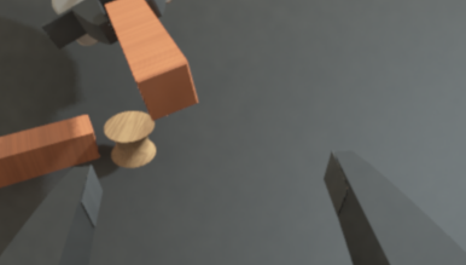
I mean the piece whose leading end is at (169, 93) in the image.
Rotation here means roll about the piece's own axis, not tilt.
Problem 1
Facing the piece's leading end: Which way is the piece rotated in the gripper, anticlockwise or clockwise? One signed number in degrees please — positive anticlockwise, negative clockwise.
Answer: -9

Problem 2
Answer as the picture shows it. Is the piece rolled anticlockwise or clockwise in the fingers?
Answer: clockwise

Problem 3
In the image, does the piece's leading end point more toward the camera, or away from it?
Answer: toward

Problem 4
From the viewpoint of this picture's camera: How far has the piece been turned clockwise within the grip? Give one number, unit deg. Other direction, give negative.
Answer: 9

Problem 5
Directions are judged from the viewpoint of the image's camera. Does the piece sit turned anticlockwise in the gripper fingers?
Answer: no
